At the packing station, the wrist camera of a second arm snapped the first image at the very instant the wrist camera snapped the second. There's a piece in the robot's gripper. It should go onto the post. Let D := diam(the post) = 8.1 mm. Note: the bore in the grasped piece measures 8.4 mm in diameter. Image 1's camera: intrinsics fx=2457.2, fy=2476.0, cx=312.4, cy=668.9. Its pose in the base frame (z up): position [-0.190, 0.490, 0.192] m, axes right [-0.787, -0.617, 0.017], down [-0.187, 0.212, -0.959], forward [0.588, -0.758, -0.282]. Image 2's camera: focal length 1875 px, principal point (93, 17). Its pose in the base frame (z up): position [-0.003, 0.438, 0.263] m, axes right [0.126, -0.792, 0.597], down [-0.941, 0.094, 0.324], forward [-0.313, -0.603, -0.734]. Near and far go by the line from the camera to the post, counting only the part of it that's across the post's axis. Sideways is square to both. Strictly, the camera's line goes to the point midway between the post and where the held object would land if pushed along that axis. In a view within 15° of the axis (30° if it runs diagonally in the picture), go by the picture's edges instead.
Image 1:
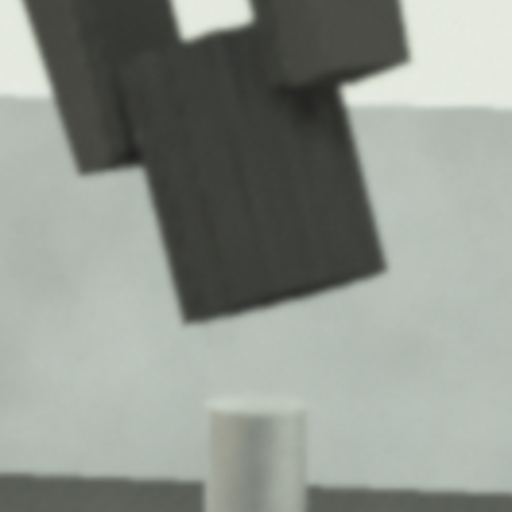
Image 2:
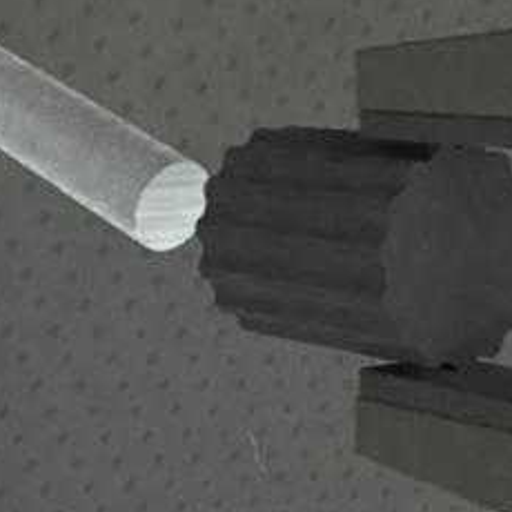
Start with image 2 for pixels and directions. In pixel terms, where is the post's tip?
(173, 206)
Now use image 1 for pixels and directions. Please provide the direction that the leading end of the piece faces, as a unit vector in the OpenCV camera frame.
[0.25, 0.96, 0.09]
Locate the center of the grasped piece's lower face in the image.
(285, 297)
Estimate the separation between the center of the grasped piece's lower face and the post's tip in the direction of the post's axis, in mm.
8.0 mm
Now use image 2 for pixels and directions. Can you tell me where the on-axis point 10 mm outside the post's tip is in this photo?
(251, 255)
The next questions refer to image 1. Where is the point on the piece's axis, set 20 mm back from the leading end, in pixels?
(222, 52)
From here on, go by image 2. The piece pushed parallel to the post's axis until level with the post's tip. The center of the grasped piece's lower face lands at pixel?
(213, 191)
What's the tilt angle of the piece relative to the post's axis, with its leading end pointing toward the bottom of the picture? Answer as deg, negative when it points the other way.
15.6
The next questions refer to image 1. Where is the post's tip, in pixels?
(256, 404)
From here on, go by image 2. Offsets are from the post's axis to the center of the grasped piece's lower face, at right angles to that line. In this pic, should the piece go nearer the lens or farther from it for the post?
Nearer
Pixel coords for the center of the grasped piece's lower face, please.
(275, 229)
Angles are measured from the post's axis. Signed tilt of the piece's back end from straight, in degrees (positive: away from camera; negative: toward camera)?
-11.2°
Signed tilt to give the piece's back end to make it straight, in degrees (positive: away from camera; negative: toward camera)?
+11.2°
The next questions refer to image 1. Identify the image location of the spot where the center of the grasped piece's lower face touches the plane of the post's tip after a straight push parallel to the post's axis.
(284, 396)
